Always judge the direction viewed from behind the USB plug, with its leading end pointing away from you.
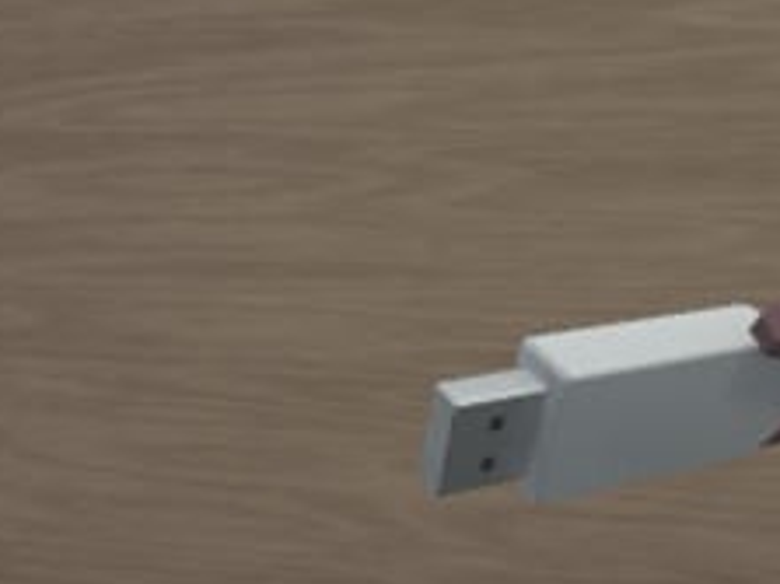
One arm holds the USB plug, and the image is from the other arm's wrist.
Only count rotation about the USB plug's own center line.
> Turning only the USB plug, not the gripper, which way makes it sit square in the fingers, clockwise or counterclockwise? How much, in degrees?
24 degrees counterclockwise
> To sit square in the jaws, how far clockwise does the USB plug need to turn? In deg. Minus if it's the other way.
-24
